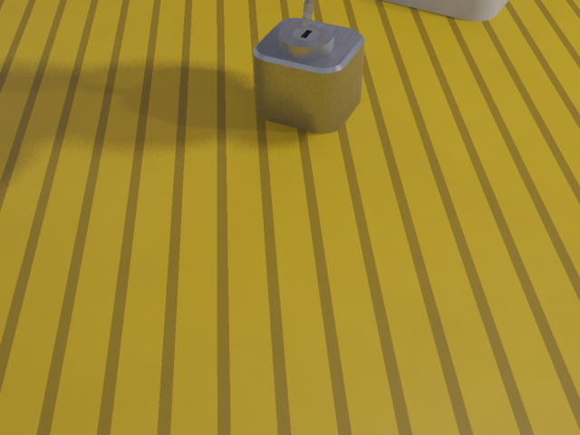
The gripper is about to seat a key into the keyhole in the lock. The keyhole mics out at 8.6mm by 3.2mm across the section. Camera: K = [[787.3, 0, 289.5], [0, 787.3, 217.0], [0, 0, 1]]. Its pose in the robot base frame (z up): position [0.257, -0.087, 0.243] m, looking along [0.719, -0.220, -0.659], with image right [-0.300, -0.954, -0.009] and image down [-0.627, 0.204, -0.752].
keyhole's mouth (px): [306, 34]
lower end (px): [304, 25]
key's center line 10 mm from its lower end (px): [308, 6]
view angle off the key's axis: 80°
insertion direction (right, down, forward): [0.01, 0.75, 0.66]
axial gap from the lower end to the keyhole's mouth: 4 mm
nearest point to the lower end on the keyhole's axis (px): [306, 26]
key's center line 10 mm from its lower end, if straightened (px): [304, 7]

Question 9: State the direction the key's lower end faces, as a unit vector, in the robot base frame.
[-0.22, 0.26, -0.94]

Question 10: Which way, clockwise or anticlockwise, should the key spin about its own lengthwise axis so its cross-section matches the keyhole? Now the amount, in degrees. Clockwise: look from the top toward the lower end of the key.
Can't tell exactly from this view: somewhere between 3° anticlockwise and 33° anticlockwise. I'd look again from closer, or from another side.

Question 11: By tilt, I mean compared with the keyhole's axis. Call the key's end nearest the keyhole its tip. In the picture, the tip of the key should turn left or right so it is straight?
right

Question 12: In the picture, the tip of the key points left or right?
left

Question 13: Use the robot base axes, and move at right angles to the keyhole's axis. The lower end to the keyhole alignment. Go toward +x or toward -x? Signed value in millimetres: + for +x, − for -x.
-1

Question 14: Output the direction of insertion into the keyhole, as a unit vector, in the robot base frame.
[0.00, 0.00, -1.00]

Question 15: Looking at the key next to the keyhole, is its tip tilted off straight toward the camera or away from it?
Its tip is tilted off toward the camera.
